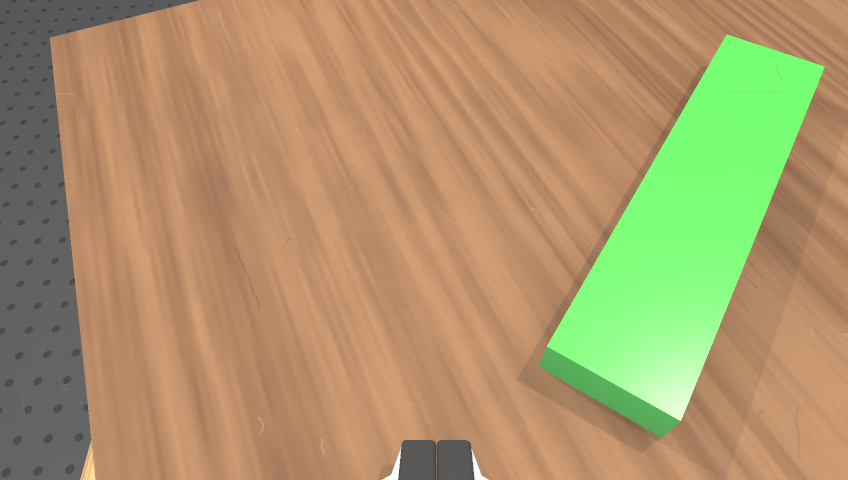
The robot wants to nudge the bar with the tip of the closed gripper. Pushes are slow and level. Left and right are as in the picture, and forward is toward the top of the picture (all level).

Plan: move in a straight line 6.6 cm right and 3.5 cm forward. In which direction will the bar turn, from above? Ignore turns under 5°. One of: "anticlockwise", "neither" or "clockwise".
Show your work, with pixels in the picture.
The push goes from [436, 463] to [658, 338].
In the picture, it goes mostly right.
The center of mass is at [700, 197].
The push's line passes below the center of mass.
Pushing right, below the center of mass, turns it counterclockwise.
Answer: anticlockwise

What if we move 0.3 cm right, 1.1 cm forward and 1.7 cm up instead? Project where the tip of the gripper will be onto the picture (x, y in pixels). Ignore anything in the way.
[447, 402]

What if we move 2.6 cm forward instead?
[435, 368]
